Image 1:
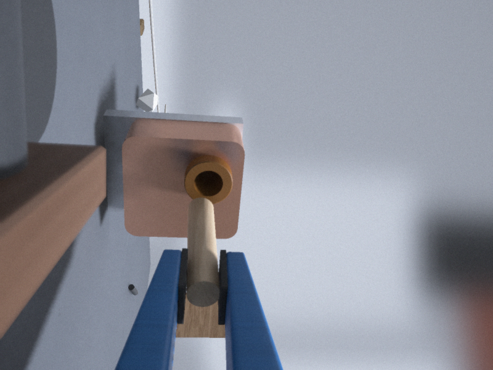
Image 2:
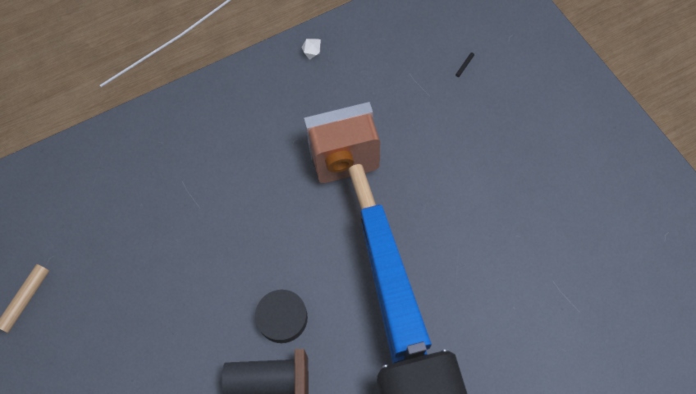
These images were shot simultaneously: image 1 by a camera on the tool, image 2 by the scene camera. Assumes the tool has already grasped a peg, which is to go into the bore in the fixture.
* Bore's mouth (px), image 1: (208, 183)
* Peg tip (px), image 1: (200, 208)
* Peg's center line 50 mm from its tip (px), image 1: (203, 281)
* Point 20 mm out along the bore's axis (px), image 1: (208, 205)
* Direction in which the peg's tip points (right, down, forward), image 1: [-0.10, -0.48, 0.87]
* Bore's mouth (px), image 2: (340, 165)
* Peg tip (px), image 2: (355, 168)
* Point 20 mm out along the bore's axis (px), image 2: (347, 187)
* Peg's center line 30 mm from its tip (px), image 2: (366, 200)
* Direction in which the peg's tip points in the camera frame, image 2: [-0.28, -0.86, 0.42]
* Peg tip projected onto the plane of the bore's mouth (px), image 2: (354, 164)
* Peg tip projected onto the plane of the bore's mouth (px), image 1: (200, 204)
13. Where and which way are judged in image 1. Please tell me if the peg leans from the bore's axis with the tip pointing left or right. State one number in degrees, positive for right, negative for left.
-1
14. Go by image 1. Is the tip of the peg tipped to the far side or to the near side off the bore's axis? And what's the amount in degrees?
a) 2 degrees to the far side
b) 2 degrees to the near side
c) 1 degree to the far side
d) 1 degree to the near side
b
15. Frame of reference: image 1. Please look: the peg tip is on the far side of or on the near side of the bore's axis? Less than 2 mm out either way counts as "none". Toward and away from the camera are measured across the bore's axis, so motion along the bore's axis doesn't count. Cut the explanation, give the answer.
Far side
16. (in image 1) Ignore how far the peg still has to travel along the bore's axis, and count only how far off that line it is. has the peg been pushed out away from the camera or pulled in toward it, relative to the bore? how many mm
pushed out away from the camera, 10.9 mm
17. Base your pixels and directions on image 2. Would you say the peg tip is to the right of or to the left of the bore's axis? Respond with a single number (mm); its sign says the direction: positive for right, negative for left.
10.7
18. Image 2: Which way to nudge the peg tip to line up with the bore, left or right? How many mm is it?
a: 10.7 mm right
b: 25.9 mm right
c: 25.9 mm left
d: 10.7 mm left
d
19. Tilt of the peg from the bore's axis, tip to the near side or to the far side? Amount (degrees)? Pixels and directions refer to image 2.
Far side, 1 degree
